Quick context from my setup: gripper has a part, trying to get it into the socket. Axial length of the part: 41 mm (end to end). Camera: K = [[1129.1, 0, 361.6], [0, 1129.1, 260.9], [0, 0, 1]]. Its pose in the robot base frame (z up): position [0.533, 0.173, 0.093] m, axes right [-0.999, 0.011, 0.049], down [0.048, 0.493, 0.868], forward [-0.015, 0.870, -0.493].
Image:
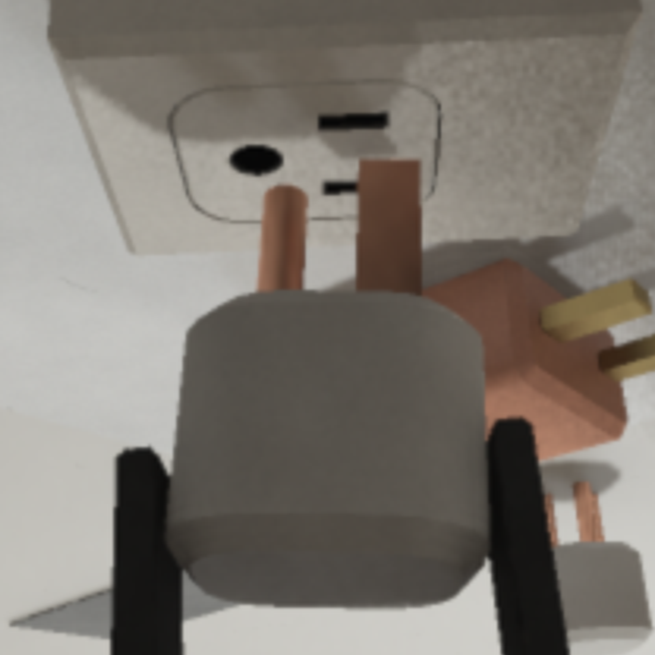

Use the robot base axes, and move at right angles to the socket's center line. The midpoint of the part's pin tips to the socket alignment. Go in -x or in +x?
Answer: +x

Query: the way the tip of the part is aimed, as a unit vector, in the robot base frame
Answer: [-0.07, 0.00, -1.00]

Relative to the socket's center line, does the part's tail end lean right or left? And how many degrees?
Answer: 3.9° left

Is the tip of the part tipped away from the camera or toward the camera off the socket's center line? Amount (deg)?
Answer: 0.3° toward

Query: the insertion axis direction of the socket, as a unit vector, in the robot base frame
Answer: [0.00, 0.00, -1.00]

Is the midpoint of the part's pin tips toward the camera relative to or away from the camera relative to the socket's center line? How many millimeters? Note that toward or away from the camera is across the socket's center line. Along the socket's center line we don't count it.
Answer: 2.9 mm toward

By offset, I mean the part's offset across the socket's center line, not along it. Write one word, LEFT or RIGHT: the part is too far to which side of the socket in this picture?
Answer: RIGHT

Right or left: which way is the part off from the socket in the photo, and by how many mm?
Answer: Right, 3.4 mm

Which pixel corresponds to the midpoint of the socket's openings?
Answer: (308, 158)

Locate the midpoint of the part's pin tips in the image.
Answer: (341, 194)

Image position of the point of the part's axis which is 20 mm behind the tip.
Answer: (335, 365)

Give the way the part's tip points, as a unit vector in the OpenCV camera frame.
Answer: [0.02, -0.87, 0.49]

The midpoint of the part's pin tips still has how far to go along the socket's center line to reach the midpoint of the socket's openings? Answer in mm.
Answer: 6.9 mm

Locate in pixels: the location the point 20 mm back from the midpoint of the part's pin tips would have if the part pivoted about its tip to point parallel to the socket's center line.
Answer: (349, 365)
